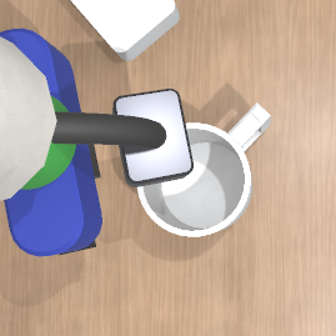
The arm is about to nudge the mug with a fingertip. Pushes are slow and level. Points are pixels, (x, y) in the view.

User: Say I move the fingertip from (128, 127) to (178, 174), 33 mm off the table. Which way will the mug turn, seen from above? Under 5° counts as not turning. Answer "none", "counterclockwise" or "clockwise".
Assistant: counterclockwise
